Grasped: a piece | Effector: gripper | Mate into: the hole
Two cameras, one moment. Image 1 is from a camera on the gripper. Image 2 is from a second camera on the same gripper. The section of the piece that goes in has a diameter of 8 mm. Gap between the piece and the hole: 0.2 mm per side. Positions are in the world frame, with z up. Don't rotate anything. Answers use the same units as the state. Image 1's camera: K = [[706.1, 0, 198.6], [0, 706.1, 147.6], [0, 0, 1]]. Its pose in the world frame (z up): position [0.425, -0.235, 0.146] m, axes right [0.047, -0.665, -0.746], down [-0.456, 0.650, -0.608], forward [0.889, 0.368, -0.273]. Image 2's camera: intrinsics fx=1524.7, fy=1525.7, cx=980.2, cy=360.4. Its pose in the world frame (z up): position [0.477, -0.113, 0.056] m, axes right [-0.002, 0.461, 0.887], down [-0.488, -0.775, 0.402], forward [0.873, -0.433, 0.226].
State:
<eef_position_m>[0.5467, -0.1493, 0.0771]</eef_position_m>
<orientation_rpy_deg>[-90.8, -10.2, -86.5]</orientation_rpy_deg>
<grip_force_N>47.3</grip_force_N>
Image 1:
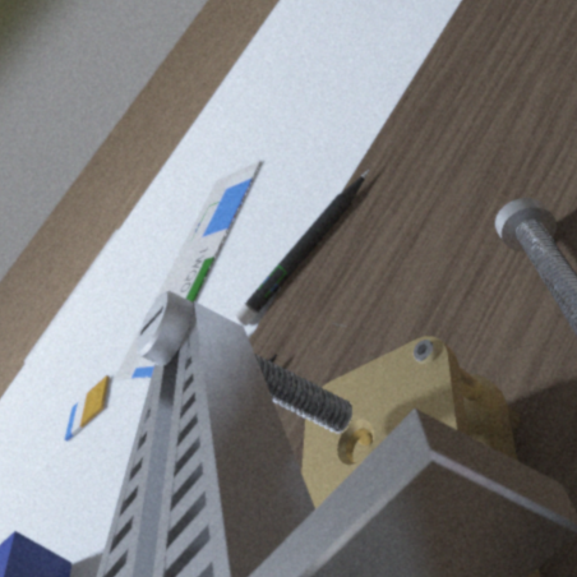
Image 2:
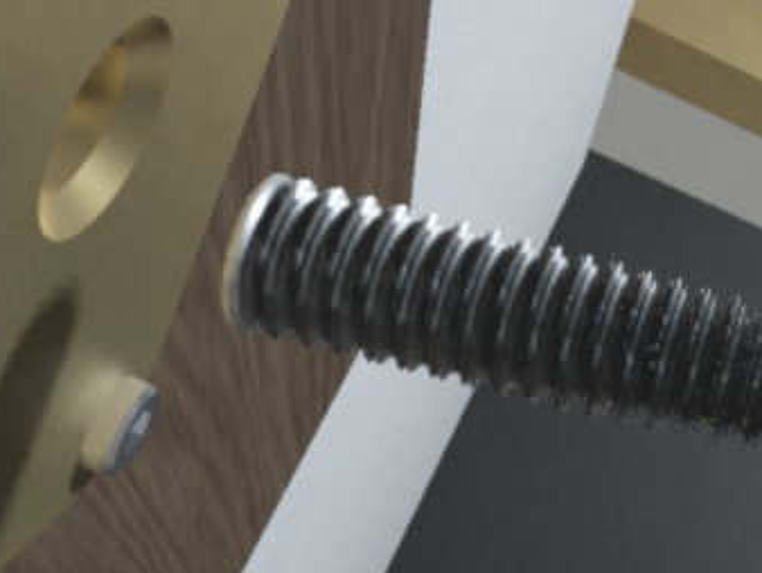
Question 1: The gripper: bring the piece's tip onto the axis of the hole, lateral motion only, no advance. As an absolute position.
[0.5463, -0.1461, 0.0771]

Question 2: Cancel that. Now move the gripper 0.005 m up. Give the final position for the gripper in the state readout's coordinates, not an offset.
[0.5467, -0.1493, 0.0821]
